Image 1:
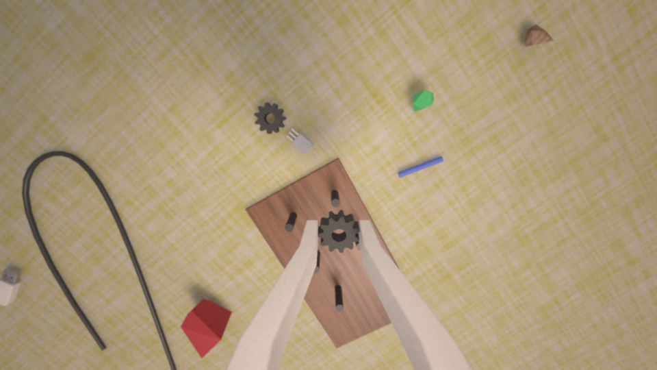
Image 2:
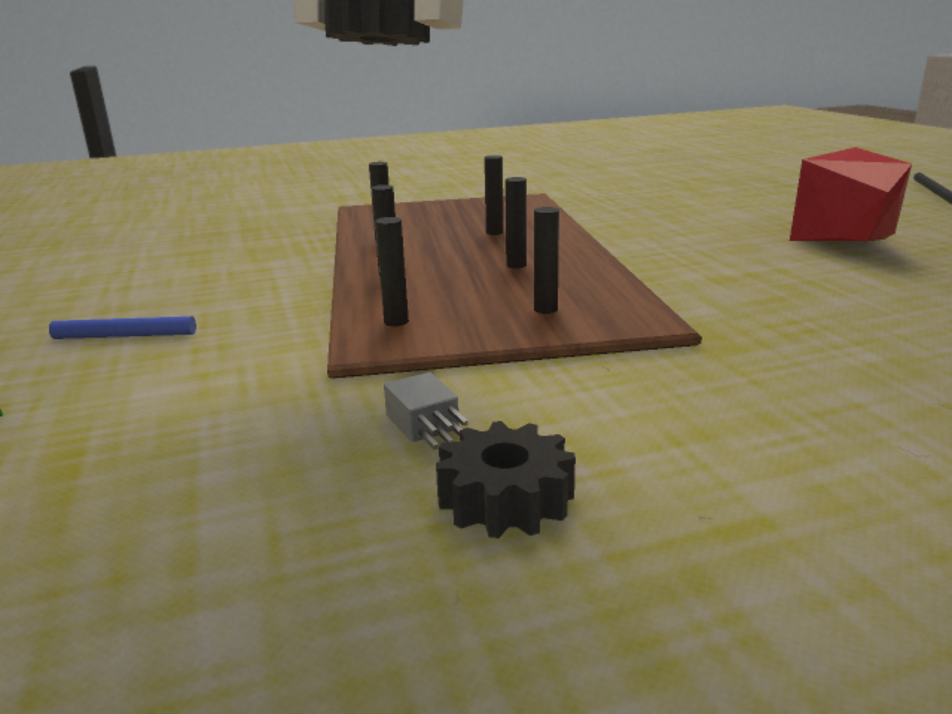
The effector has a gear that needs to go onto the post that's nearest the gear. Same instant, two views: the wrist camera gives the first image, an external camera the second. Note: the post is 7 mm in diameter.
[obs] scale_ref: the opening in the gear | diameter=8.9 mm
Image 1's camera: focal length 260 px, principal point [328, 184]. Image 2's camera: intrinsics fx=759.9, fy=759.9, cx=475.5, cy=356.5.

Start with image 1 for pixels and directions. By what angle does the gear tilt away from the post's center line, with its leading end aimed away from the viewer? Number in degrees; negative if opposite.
-9

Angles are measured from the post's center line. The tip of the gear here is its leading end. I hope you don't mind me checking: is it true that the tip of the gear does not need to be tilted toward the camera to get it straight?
Yes

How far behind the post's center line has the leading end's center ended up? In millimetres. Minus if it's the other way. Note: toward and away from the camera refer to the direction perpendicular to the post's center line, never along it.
+2
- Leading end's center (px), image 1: [338, 227]
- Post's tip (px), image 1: [335, 203]
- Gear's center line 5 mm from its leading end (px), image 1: [338, 232]
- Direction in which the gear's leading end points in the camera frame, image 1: [0.00, -0.39, 0.92]
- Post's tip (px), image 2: [388, 220]
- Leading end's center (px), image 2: [377, 38]
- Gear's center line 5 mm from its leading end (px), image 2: [377, 17]
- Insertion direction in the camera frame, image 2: [0.03, 0.91, 0.41]
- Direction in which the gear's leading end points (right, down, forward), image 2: [-0.04, 0.96, 0.27]
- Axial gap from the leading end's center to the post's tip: 45 mm
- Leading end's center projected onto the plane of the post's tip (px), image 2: [391, 218]
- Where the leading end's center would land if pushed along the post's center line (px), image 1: [335, 205]
